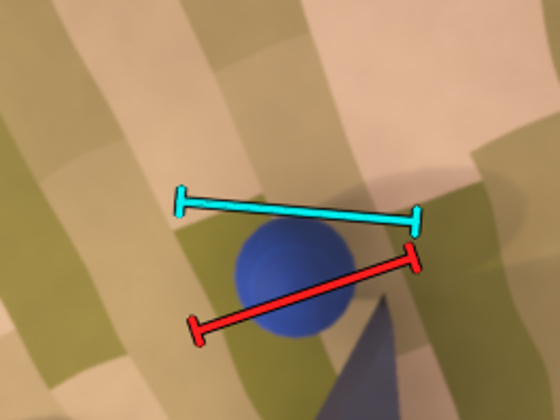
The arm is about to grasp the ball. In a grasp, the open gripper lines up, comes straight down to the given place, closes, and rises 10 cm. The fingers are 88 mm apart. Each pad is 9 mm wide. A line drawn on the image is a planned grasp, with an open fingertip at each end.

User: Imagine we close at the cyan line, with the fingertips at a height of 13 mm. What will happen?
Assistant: A finger catches its edge, and pushes it aside.
